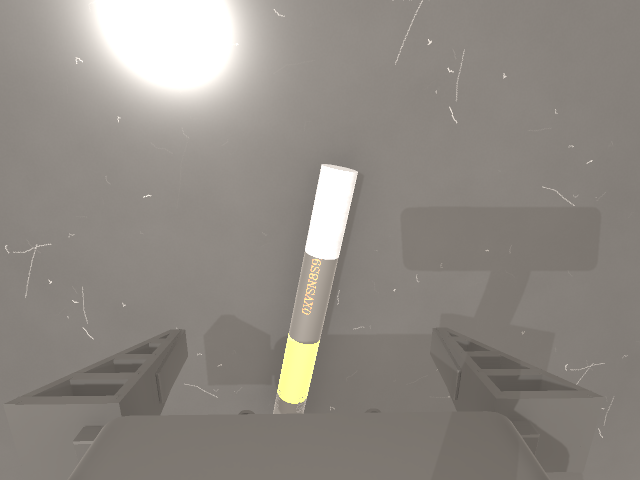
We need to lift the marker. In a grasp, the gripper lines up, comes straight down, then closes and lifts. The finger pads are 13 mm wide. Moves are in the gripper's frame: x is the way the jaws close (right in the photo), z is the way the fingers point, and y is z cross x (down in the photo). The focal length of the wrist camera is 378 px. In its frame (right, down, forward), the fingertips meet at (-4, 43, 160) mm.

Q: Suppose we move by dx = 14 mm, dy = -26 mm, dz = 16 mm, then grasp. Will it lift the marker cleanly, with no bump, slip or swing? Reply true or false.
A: false
